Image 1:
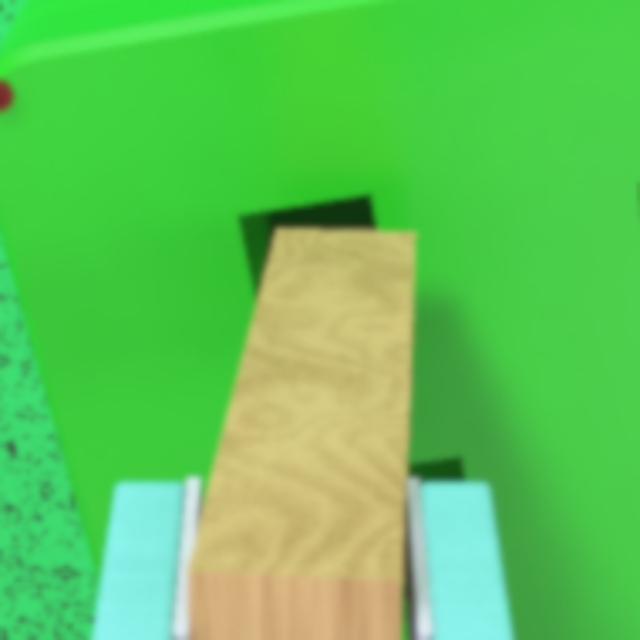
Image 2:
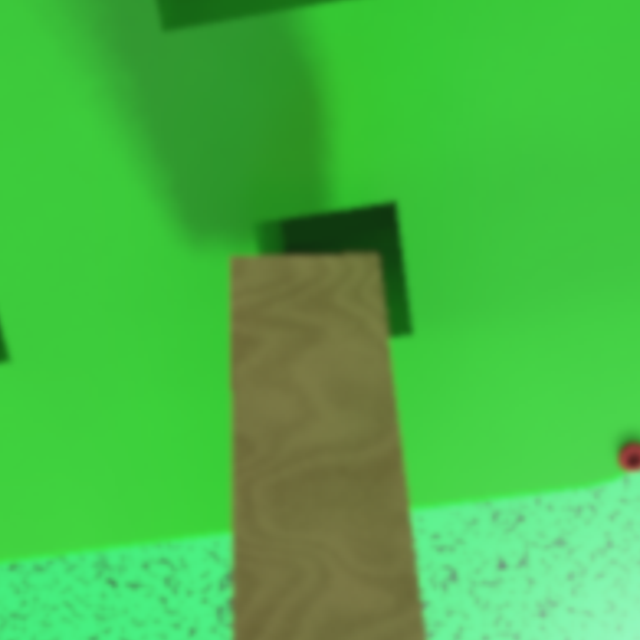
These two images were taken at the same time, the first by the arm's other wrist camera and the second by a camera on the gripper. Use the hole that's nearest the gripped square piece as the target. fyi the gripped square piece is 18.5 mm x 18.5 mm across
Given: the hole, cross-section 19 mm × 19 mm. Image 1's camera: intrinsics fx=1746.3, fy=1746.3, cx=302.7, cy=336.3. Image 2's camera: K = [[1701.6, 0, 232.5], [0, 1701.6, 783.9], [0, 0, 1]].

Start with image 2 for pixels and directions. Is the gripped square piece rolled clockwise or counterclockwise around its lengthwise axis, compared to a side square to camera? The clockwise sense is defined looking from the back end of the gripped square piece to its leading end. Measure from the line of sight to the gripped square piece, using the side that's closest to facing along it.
clockwise
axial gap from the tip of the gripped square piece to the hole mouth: 11.1 mm

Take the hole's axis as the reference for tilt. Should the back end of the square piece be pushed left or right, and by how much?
Left, 3°

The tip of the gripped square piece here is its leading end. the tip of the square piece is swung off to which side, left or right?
left

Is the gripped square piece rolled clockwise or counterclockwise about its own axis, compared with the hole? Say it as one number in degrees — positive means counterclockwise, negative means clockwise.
-10

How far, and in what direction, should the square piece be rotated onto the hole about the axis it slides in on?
10 degrees counterclockwise
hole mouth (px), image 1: x=315, y=265
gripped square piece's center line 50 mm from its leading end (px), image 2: x=317, y=564
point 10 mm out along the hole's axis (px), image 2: x=334, y=313
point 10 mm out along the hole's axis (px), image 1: x=315, y=296
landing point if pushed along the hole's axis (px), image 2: x=304, y=284
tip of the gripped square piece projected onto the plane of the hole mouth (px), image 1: x=344, y=261
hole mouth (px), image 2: x=334, y=280
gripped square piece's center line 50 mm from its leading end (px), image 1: x=322, y=458
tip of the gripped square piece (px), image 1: x=345, y=295
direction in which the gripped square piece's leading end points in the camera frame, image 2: [0.00, -0.71, 0.70]
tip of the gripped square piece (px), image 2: x=302, y=321

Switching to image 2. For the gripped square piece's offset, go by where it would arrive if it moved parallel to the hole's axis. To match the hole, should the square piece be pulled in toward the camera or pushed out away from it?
Pulled in

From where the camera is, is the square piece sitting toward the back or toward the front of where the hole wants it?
back

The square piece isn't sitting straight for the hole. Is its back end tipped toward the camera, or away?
Away

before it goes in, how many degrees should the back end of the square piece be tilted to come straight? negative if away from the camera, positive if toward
+5°
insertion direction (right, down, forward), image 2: [0.05, -0.65, 0.76]
